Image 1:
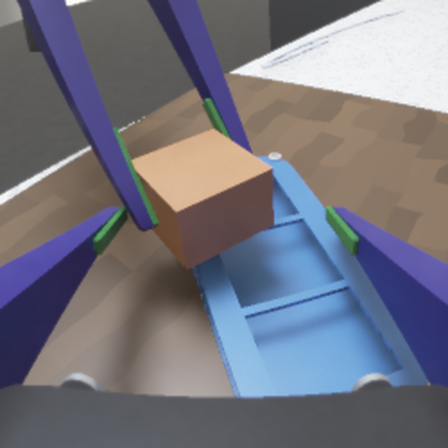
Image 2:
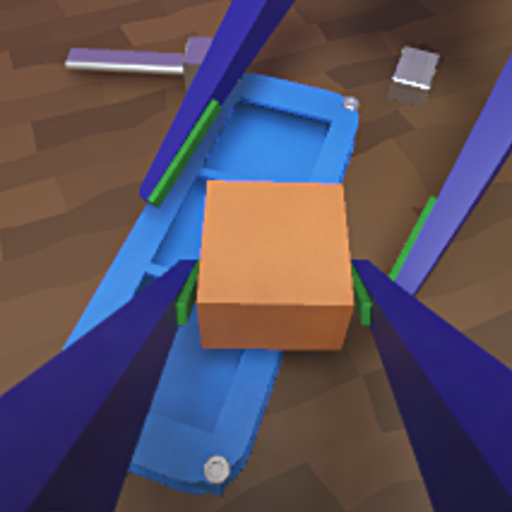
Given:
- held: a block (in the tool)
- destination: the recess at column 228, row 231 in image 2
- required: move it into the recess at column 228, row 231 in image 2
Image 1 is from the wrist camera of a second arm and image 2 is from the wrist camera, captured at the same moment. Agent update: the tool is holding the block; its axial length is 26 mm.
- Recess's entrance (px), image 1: x=275, y=258
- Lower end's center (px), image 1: x=204, y=220
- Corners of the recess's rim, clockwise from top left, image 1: x=213, y=239, x=303, y=218, x=345, y=279, x=241, y=308
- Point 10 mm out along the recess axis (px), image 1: x=275, y=239
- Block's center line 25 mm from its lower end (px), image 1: x=197, y=167
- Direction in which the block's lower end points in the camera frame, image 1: [0.07, 0.86, 0.51]
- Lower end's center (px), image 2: x=271, y=287
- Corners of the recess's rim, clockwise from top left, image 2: x=197, y=174, x=300, y=202, x=264, y=298, x=149, y=262
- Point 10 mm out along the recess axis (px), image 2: x=227, y=214
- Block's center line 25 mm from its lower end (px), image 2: x=275, y=240
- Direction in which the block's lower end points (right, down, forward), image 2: [-0.04, 0.64, 0.77]
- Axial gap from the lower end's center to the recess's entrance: 9.8 mm
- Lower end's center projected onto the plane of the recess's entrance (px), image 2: x=271, y=302
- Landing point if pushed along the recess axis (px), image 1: x=206, y=239
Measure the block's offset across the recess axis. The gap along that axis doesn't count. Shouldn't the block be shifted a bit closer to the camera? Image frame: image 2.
No
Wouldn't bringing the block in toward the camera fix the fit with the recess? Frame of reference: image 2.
No
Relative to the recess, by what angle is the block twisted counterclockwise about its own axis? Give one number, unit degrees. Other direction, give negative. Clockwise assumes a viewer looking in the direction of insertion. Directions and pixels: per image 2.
18.6
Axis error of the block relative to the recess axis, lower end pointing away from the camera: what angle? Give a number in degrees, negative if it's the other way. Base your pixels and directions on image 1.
1.7
